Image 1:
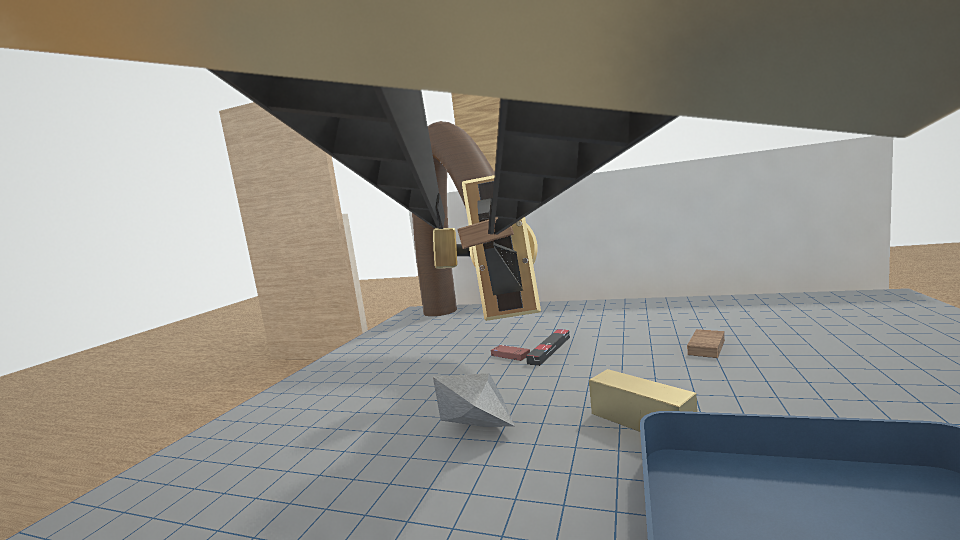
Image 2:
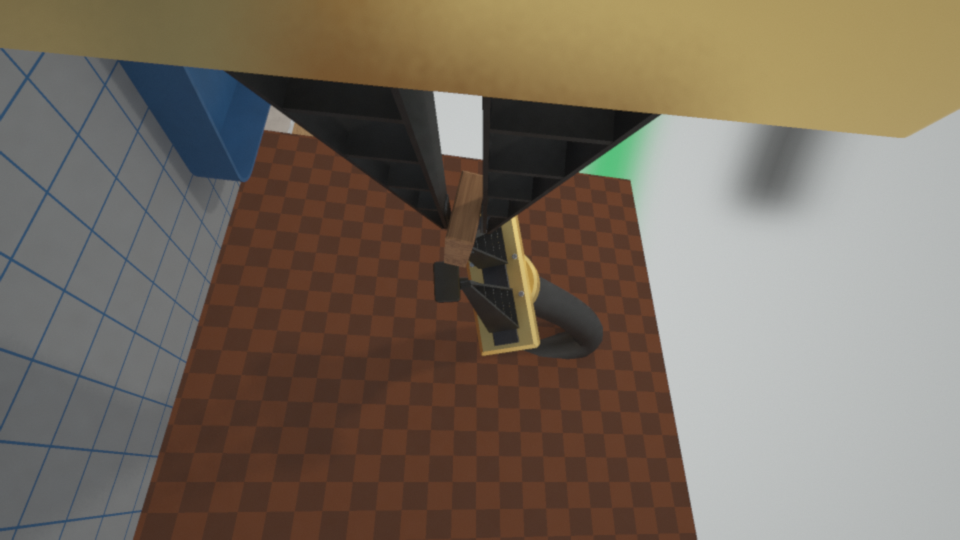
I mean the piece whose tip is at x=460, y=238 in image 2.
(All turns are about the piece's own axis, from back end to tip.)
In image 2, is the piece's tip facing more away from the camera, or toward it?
Away
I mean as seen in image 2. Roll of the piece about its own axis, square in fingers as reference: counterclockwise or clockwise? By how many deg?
Clockwise, 6°
